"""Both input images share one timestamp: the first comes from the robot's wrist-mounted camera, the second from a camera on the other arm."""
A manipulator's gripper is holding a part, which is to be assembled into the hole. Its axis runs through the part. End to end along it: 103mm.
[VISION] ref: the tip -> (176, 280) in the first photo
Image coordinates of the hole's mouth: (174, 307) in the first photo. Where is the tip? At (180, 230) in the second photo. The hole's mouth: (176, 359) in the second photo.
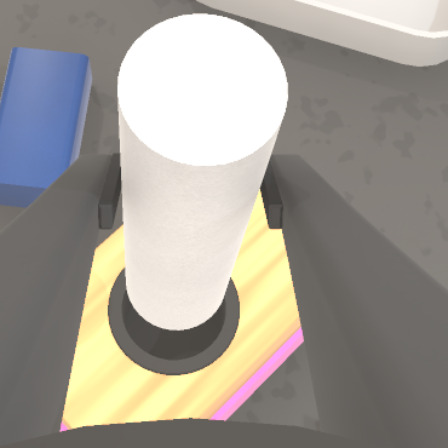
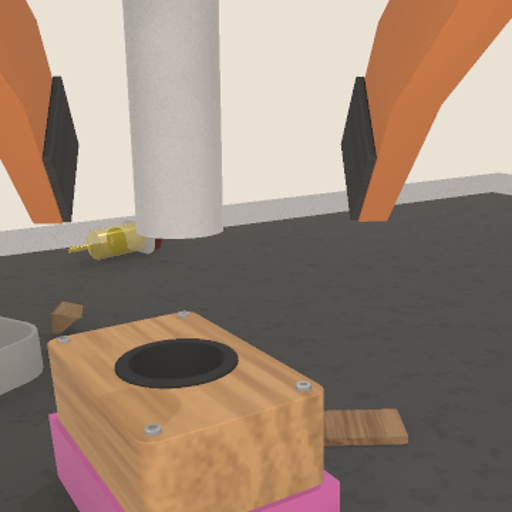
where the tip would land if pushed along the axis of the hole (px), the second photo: (189, 359)
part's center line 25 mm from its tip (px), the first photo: (180, 249)
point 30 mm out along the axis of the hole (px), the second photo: (168, 264)
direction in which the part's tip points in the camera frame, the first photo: [-0.05, 0.40, 0.92]
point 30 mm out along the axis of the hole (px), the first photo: (174, 276)
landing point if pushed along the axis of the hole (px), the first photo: (175, 321)
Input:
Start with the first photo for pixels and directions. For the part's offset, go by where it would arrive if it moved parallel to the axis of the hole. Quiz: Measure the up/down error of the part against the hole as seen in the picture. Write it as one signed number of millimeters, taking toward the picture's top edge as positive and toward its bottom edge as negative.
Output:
-4 mm
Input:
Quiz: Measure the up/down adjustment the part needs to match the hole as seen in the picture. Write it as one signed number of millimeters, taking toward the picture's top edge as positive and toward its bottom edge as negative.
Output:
+4 mm
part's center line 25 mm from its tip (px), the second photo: (176, 139)
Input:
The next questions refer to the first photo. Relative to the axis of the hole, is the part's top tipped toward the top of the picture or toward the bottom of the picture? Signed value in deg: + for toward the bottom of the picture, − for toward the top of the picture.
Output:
1
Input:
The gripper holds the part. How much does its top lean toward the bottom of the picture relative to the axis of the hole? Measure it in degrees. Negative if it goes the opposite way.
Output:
1
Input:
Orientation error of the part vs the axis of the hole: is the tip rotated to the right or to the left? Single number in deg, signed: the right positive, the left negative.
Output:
-2
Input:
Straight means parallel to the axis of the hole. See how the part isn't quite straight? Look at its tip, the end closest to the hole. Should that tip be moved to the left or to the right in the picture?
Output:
Right
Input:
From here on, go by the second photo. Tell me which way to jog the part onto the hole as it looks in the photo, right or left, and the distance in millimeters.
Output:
Left, 4 millimeters
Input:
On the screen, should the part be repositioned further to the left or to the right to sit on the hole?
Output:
It should be repositioned further to the left.
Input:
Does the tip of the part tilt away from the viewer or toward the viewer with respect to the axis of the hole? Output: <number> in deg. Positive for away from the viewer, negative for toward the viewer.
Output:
-1
